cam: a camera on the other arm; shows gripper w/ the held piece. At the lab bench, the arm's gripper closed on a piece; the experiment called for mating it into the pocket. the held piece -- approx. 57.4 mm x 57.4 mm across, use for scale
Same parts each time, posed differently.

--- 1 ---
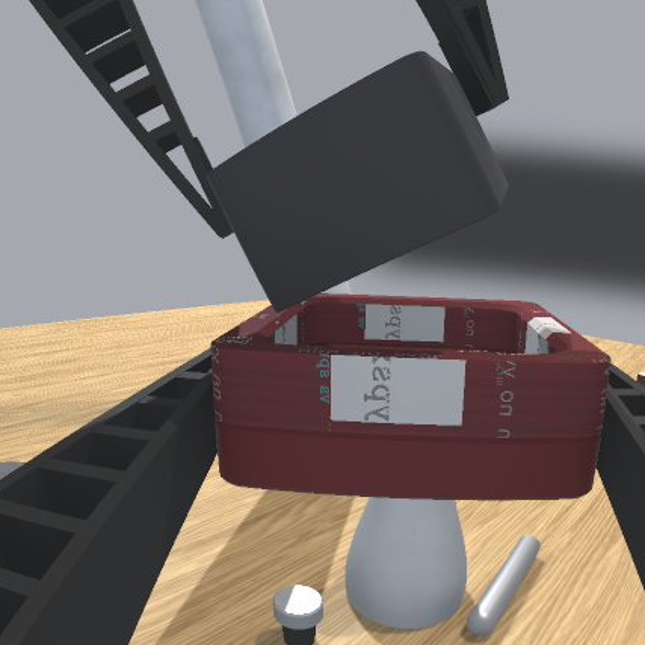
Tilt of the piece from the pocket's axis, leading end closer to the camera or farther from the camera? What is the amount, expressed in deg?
3.5 degrees farther
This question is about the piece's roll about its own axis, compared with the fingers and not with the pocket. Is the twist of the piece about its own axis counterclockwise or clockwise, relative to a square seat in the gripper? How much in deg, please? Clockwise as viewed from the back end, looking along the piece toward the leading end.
29.7 degrees clockwise
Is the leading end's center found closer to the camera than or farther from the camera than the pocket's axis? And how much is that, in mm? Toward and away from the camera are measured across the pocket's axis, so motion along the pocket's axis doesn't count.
4.4 mm farther
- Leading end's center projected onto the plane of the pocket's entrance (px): [402, 315]
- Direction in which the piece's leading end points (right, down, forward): [0.44, 0.88, 0.20]

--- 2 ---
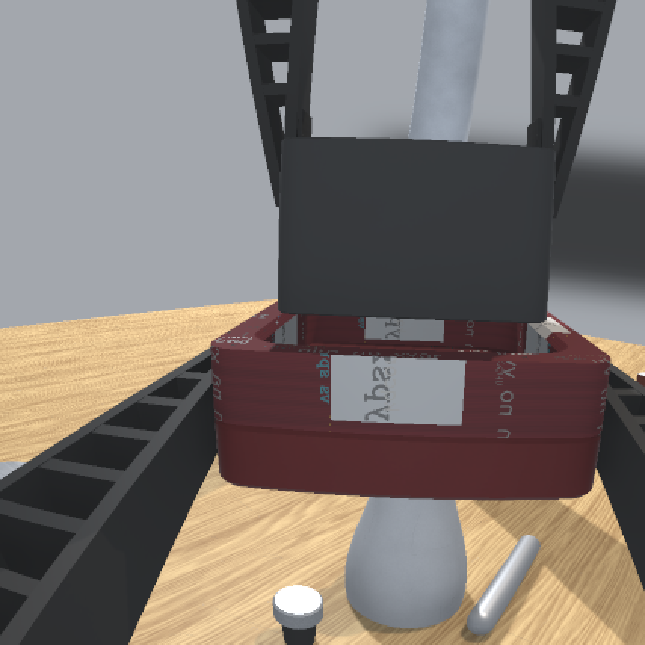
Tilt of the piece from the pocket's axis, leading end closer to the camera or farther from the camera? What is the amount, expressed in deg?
0.0 degrees
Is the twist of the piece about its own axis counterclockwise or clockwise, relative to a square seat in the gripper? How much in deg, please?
0.0 degrees
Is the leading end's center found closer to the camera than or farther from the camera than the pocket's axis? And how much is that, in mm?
0.0 mm
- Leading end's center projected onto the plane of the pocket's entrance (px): [412, 318]
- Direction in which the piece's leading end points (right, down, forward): [-0.04, 0.99, 0.16]

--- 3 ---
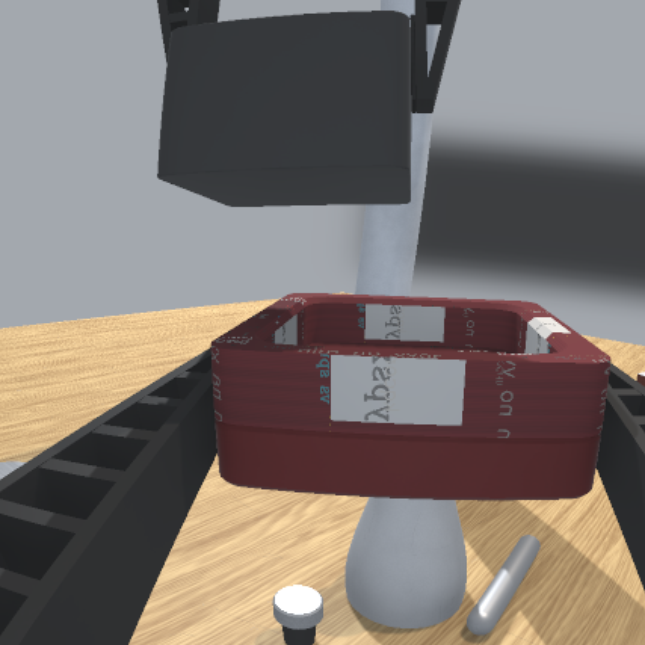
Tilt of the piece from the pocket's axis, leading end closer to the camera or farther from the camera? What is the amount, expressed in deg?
6.5 degrees closer
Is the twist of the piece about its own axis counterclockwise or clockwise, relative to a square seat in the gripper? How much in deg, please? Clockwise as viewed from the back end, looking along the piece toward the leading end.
0.1 degrees counterclockwise
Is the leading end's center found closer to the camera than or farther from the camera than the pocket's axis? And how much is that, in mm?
6.6 mm farther
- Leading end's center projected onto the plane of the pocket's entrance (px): [297, 311]
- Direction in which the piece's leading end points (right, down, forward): [0.00, 1.00, 0.05]
